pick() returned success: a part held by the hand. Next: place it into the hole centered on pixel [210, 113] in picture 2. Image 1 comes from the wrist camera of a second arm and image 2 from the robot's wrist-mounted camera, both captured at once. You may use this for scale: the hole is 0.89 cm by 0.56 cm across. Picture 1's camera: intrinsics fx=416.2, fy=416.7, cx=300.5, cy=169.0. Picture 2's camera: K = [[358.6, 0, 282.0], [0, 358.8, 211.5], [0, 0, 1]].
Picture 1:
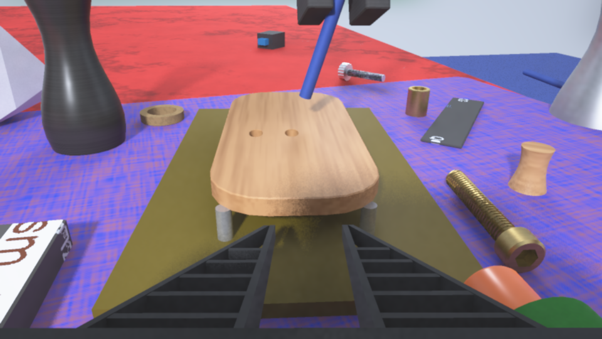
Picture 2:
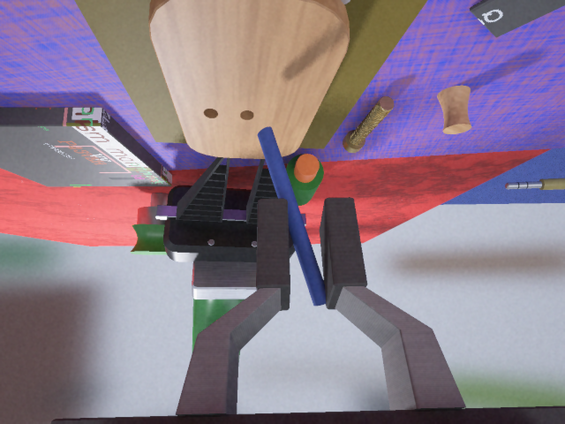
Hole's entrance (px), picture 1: (256, 133)
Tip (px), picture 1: (305, 96)
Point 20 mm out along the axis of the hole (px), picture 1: (254, 84)
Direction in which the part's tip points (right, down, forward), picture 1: [-0.32, 0.87, 0.38]
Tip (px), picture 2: (264, 131)
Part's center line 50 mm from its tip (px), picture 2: (307, 259)
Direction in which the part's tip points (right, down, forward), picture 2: [-0.31, -0.94, 0.14]
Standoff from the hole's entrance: 12 mm
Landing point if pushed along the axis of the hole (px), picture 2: (264, 102)
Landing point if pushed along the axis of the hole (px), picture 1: (304, 123)

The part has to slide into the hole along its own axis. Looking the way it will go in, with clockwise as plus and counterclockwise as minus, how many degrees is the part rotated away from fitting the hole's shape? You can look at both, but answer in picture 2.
+14°

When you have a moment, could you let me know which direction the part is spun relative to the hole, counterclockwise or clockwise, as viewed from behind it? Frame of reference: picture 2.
Clockwise

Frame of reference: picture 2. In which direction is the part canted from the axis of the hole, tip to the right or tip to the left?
Left

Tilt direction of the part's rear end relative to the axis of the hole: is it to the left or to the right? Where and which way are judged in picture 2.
Right

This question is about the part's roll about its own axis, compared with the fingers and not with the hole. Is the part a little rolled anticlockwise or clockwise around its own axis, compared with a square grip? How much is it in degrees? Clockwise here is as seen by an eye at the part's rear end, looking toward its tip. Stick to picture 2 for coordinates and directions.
Clockwise, 21°

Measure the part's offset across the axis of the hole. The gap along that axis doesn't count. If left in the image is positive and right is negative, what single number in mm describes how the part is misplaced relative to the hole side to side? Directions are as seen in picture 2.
-21 mm

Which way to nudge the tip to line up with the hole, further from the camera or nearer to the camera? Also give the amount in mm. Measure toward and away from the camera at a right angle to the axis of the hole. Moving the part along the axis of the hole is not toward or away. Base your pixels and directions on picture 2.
Further, 12 mm

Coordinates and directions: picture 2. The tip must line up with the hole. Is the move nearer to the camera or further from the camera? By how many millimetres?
Further, 12 mm
